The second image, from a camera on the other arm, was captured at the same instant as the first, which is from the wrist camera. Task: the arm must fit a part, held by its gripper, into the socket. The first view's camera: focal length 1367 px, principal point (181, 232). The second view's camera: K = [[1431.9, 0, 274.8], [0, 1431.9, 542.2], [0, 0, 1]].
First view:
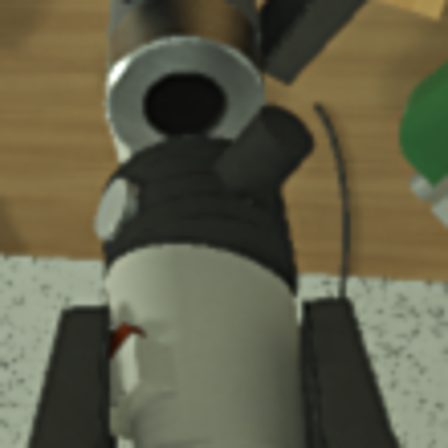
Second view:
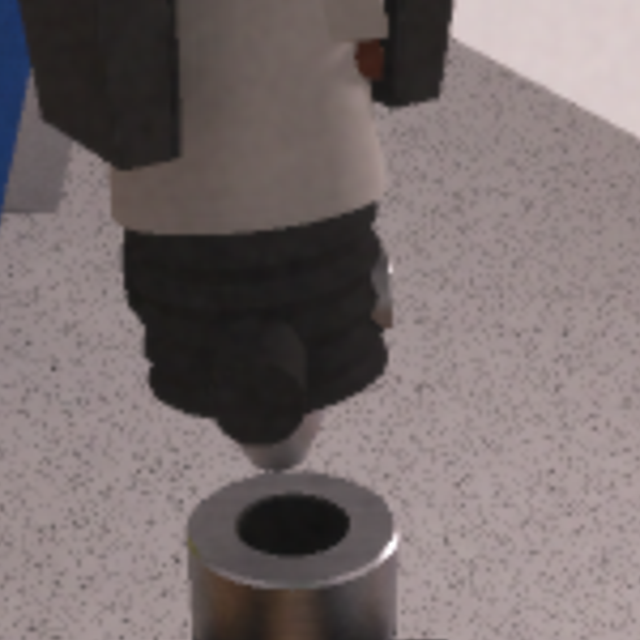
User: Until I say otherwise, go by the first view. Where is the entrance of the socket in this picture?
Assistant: (185, 106)
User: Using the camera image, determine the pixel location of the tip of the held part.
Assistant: (186, 151)
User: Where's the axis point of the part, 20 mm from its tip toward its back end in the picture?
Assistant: (200, 275)
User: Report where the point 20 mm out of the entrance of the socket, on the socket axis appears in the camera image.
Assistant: (187, 216)
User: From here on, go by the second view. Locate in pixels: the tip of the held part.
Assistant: (278, 456)
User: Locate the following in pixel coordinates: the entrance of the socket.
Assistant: (292, 524)
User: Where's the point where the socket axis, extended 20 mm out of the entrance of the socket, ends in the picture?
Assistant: (289, 318)
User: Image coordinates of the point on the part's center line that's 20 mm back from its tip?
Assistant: (253, 241)
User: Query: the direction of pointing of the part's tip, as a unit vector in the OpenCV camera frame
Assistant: [0.10, 0.84, 0.54]
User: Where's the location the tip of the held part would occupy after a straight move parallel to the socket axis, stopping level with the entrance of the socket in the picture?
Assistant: (279, 513)
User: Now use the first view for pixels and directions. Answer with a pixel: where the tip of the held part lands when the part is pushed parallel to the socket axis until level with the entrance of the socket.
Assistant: (185, 120)
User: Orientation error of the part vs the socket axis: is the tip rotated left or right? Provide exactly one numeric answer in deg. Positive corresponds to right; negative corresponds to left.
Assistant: -4
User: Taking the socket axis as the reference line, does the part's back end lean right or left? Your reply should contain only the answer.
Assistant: Right
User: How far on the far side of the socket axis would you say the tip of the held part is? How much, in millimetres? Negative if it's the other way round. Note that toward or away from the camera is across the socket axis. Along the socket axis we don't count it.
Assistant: 2.0
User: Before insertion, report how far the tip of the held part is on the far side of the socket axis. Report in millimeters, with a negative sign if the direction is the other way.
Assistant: 2.0
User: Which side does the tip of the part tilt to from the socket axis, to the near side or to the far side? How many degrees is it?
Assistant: 3 deg to the near side
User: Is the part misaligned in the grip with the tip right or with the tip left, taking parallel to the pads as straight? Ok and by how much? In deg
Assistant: 4 deg left
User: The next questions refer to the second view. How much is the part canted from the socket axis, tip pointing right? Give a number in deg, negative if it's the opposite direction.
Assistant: 5
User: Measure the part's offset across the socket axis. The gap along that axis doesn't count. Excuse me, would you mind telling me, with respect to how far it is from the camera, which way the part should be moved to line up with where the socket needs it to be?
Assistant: Nearer the camera
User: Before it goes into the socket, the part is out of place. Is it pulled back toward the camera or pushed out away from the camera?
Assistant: Pushed out
